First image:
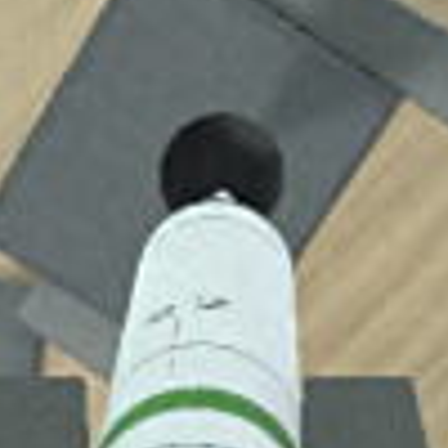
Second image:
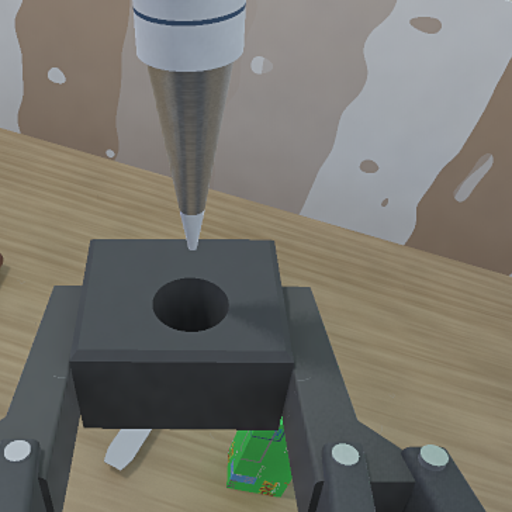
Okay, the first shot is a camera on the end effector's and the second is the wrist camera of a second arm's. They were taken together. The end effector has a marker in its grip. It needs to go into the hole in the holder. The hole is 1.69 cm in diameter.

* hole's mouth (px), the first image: (221, 176)
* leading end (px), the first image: (222, 199)
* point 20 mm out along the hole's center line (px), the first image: (223, 208)
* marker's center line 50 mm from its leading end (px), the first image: (212, 310)
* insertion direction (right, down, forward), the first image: [0.03, -0.38, 0.93]
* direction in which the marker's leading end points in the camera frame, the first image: [0.06, -0.39, 0.92]
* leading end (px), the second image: (192, 248)
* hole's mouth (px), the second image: (190, 303)
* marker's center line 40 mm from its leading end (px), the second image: (189, 37)
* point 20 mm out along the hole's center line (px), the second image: (192, 230)
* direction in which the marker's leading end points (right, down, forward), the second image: [0.04, 0.68, 0.73]
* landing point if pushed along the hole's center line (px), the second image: (191, 303)
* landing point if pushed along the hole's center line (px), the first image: (220, 174)
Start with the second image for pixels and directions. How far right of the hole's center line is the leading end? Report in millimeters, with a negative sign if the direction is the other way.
0.1
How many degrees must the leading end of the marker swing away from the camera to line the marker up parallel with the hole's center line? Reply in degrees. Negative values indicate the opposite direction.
1.0
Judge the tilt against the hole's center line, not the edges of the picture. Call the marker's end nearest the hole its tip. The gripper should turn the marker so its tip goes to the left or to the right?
So the tip goes to the left.
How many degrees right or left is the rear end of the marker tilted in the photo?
1.7° left.
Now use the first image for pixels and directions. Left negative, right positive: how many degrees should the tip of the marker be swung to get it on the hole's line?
-1.8°
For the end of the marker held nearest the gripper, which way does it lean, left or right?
left
